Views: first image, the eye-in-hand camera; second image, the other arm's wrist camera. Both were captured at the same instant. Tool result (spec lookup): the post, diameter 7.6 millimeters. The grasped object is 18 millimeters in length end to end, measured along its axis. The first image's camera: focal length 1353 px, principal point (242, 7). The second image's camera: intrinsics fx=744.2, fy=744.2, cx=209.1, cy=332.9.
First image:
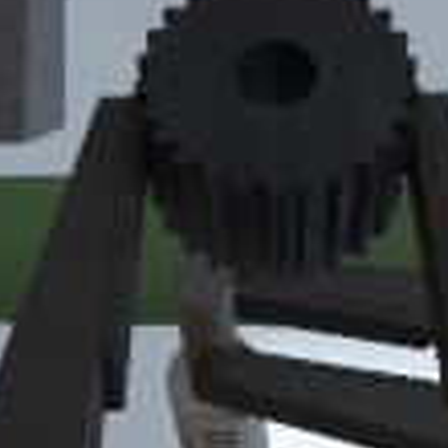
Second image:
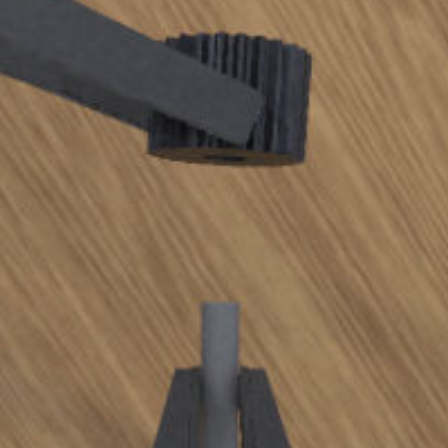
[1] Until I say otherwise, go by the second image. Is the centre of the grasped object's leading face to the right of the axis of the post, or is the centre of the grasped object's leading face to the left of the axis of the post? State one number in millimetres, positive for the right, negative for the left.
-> 1.0

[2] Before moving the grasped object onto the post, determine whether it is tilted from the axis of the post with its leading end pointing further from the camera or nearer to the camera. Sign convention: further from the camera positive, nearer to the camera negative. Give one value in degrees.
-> 1

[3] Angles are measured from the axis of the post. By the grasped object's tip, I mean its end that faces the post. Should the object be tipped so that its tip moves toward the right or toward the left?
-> Its tip should move toward the right.

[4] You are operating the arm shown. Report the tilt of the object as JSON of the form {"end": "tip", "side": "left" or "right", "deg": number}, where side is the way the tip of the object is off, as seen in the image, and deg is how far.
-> {"end": "tip", "side": "left", "deg": 3}

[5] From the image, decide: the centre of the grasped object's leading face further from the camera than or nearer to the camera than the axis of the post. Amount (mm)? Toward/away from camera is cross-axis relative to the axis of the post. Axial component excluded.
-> nearer, 10.0 mm
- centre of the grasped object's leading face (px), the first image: (276, 168)
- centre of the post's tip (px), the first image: (199, 277)
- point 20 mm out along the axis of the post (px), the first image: (188, 203)
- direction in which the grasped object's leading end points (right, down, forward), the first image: [0.02, 0.63, 0.78]
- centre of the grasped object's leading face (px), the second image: (225, 158)
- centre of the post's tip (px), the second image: (219, 302)
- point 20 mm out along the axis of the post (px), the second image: (220, 198)
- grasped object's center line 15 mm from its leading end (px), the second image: (230, 71)
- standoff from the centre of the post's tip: 26.3 mm
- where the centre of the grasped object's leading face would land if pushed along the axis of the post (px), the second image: (225, 305)
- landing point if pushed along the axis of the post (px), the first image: (279, 269)
